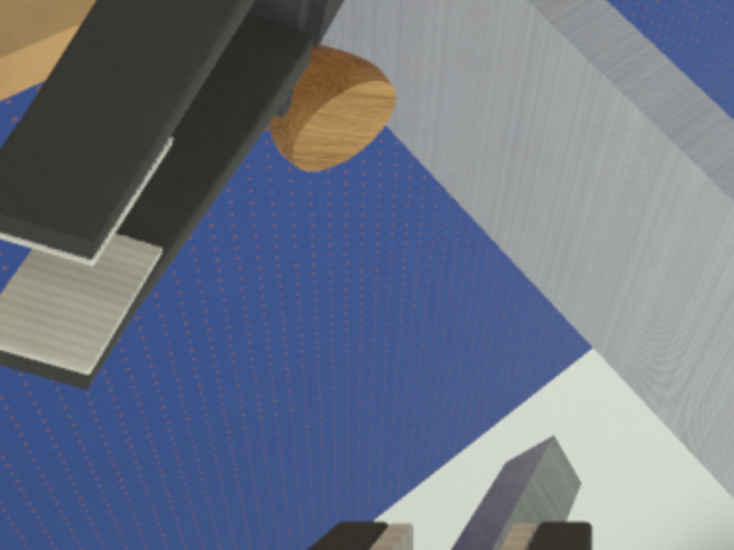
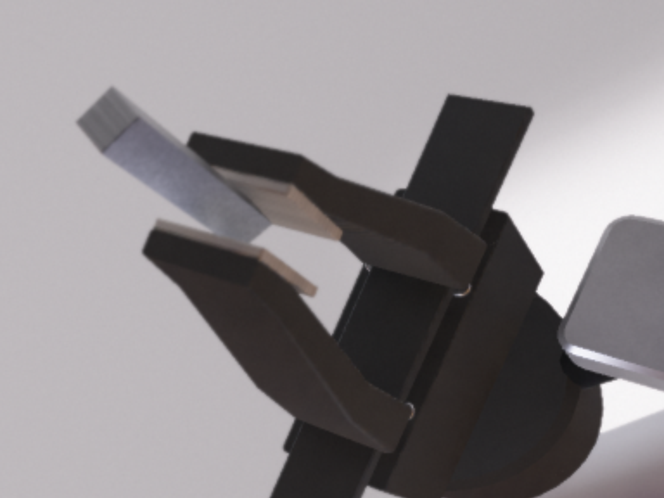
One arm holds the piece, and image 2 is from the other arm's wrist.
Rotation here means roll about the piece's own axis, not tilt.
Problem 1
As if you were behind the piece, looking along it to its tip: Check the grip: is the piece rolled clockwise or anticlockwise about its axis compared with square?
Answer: anticlockwise

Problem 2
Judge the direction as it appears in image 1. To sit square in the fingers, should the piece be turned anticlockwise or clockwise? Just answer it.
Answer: clockwise

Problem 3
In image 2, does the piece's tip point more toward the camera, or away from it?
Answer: toward
